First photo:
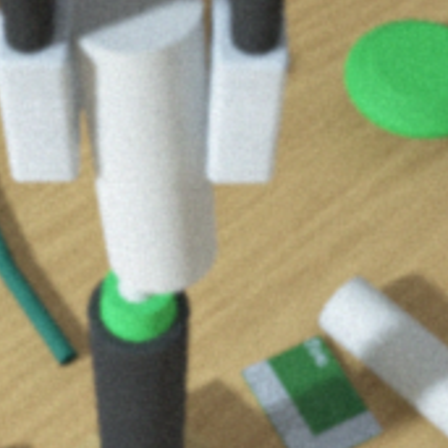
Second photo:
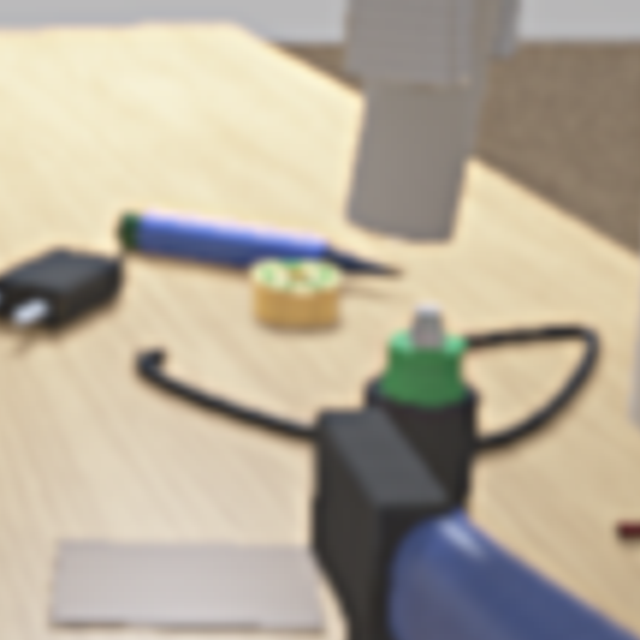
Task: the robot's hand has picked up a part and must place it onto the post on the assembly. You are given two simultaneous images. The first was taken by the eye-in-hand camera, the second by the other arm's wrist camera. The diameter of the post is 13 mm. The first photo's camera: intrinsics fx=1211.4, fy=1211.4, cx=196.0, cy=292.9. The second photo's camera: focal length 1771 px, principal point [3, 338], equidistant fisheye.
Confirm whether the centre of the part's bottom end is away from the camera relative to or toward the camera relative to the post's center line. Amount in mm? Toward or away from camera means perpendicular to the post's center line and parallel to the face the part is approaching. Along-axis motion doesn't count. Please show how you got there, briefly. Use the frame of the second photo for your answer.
The second photo: bottom at [398, 229], post at [428, 307]
The first photo: bottom at [163, 250], post at [137, 270]
Let g be the gap along the axis, d the offset away from the second photo's camera, and s the offset to the right in the second photo
s ≈ -5.3 mm
In the second photo it looks 11.1 mm out along the axis: 0.95 g + 0.31 d = 11.1
In the first photo it looks 4.1 mm across the axis (right is positive): -0.97 d - 0.26 s = 4.1
Solving: g = 12.6 mm, d = -2.8 mm
Answer: 2.8 mm toward
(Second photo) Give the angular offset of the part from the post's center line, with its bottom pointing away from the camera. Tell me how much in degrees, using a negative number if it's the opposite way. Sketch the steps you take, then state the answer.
If it were straight, the part would be seen about 75° from end-on
It's seen about 77° from end-on
Its top leans 77 - 75 = 2° away from the camera, so its bottom points toward the camera
Answer: -2
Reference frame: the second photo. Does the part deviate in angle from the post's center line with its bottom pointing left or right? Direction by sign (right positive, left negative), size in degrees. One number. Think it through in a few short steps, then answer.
Bottom at [398, 229]
20 mm back along its center line: [422, 94]
If it were straight, that would be at [405, 93]
The difference has a component of 17.0 px right
At about 6.92 px/mm, that's 17.0 / 6.92 = 2.5 mm
Its top leans asin(2.5 / 20) = 7° that way, so its bottom points left
Answer: -7
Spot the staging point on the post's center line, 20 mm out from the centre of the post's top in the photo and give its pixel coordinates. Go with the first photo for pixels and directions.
[136, 201]
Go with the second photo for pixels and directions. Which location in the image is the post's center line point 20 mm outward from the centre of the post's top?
[437, 177]
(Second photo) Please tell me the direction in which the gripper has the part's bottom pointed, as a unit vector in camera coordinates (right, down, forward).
[-0.12, 0.94, 0.32]
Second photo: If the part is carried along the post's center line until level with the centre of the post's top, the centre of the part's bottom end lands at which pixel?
[392, 311]
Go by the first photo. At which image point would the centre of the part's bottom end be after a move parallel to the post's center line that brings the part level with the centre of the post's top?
[163, 292]
